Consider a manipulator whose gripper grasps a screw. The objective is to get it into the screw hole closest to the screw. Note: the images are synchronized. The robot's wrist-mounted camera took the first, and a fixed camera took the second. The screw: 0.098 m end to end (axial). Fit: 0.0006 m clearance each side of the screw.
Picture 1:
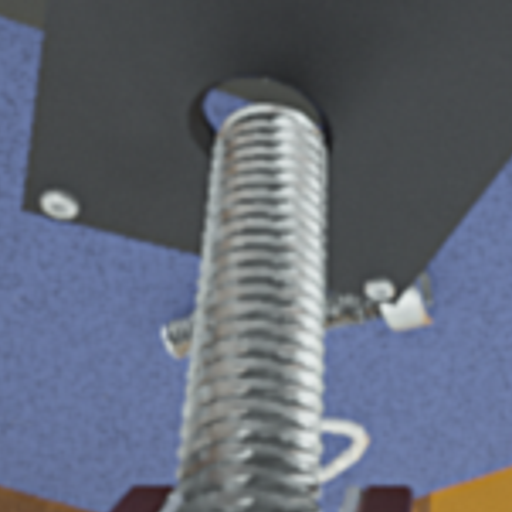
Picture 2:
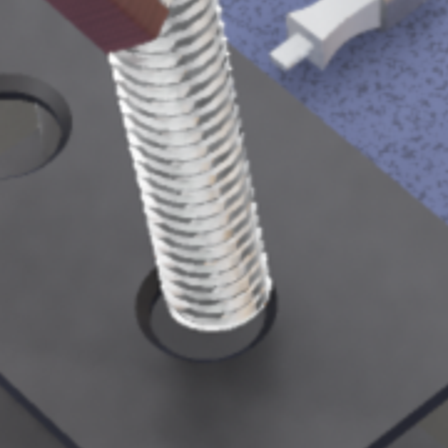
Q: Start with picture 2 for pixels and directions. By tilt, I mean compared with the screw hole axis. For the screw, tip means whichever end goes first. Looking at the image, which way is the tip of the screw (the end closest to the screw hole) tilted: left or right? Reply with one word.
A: right
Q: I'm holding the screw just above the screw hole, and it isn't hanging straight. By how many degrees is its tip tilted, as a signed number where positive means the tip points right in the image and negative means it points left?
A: 4.2°
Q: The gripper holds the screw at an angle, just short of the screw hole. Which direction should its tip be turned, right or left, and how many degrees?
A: Left, 4.2 degrees
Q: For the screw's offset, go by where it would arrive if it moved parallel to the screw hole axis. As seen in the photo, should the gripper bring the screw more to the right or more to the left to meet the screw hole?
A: It should bring it more to the left.
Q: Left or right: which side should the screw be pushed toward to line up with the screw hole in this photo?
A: left
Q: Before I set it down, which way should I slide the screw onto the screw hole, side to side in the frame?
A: Left
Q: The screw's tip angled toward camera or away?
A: toward
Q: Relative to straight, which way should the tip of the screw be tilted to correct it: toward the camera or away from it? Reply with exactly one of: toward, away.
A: away
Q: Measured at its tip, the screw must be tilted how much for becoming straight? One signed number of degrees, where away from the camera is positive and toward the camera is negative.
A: +6.1°
